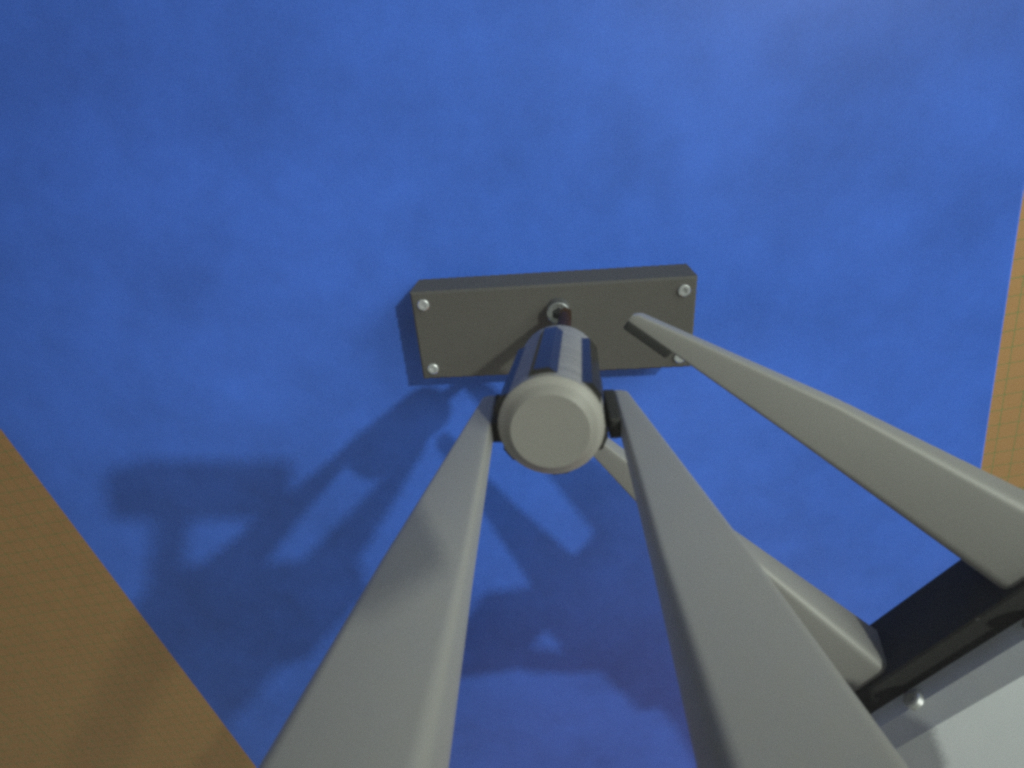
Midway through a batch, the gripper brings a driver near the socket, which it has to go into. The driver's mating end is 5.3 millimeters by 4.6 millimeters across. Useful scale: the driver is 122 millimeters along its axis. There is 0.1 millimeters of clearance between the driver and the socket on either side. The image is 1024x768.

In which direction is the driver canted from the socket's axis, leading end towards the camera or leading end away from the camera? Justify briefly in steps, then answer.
If it were straight, the driver would be seen about 19° from end-on
It's seen about 11° from end-on
Its tail end leans 19 - 11 = 8° towards the camera, so its leading end points away from the camera
So: Away
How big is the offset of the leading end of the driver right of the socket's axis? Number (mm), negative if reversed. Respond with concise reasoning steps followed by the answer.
Leading end at [565, 313], socket at [558, 313]
Gap along the axis ≈ 1.6 mm
Pushed straight in, it lands at [565, 311]
Its miss has a component of 7.2 px right
Scale that way ≈ 2.42 px/mm
Offset = 7.2 / 2.42 = 3.0 mm
So: 3.0
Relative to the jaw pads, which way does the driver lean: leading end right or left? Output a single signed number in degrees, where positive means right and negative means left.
3
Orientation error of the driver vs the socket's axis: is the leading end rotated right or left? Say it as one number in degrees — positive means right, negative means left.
3
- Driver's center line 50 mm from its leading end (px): [561, 343]
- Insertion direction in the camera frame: [0.05, -0.45, 0.89]
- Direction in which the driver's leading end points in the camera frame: [0.12, -0.32, 0.94]
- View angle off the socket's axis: 19°
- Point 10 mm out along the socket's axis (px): [559, 322]
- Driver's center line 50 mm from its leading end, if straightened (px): [571, 363]
